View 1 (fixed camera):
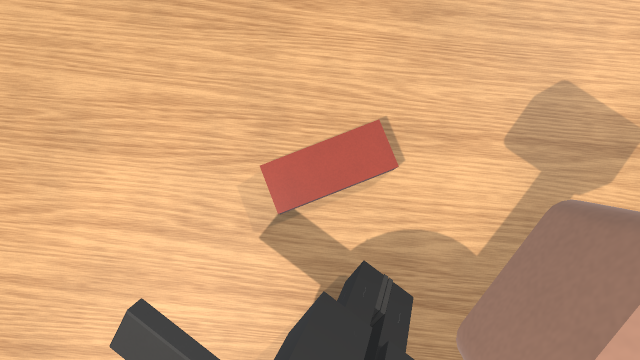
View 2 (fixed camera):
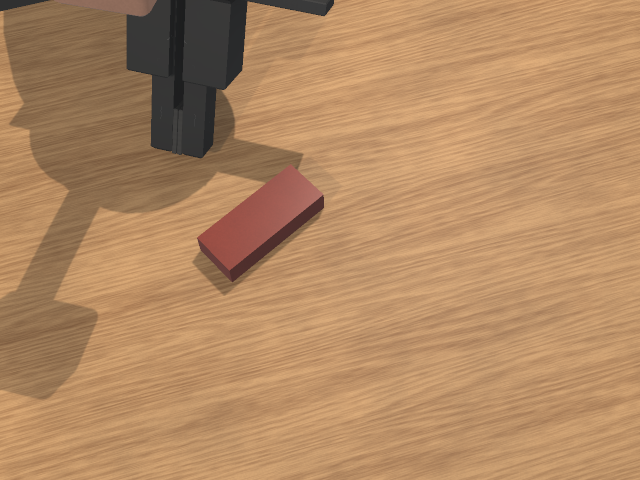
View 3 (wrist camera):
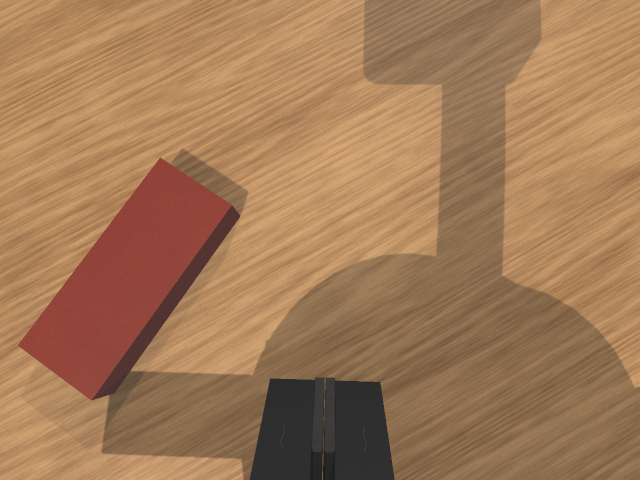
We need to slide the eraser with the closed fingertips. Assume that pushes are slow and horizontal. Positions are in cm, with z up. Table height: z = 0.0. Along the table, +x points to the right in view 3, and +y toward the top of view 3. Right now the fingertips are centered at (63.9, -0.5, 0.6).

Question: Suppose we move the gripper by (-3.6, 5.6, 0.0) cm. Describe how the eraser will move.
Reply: It slides, and turns counterclockwise by about 35° (seen from above).
